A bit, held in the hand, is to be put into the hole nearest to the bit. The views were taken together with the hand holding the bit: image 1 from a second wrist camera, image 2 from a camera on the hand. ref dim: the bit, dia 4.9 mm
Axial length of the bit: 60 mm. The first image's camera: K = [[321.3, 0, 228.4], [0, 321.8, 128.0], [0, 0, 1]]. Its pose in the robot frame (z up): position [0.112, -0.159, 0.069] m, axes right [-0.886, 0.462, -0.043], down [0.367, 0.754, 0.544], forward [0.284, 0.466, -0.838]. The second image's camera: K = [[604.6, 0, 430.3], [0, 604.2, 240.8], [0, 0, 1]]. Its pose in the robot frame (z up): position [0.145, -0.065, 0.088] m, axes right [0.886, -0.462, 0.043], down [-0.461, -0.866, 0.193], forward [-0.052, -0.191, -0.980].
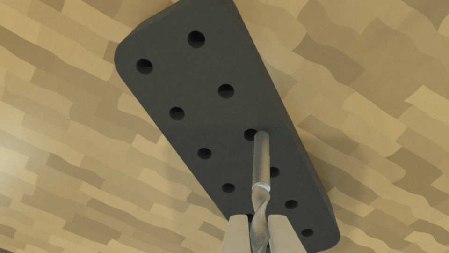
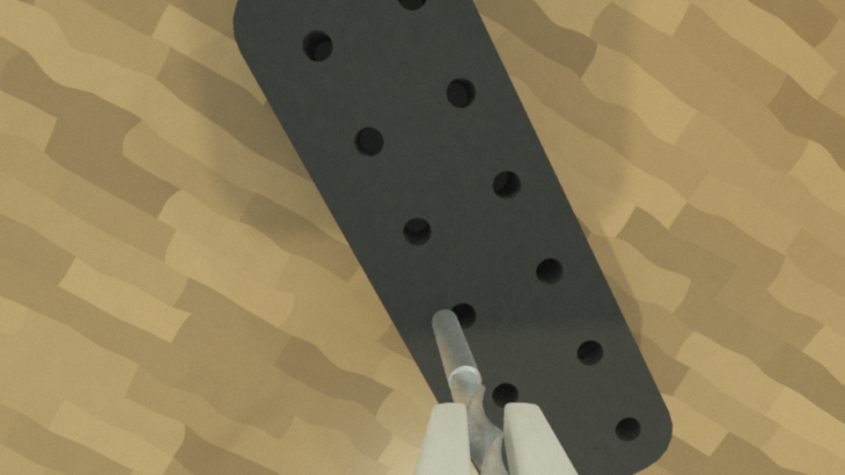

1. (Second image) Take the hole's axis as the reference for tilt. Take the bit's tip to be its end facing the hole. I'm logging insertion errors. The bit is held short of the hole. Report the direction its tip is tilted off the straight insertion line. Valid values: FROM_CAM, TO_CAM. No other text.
TO_CAM

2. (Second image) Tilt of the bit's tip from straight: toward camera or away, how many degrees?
Toward, 2°

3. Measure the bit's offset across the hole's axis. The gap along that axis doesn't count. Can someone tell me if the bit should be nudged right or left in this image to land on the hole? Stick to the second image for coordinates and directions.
It should be nudged right.

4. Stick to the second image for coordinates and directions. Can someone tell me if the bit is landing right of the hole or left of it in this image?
It's landing left of it.

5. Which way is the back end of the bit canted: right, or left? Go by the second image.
It's canted right.

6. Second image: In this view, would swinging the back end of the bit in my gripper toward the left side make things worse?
No

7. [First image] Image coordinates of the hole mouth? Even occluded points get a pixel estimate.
[251, 135]

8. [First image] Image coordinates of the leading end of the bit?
[261, 136]

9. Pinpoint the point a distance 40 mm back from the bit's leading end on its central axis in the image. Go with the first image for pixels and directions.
[260, 228]

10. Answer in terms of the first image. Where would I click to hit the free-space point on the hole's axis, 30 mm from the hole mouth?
[252, 197]

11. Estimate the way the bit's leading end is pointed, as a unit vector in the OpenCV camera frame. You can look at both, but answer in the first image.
[0.09, -0.53, 0.85]

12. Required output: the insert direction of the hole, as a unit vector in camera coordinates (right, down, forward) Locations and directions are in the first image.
[0.04, -0.54, 0.84]

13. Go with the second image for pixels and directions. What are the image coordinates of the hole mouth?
[462, 316]

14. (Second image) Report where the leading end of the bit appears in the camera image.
[444, 320]

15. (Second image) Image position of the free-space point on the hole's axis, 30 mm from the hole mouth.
[482, 381]

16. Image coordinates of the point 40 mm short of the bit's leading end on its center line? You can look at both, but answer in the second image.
[481, 428]

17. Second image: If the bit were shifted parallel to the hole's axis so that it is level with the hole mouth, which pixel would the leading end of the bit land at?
[443, 318]

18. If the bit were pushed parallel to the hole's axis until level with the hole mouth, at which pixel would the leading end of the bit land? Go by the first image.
[261, 134]
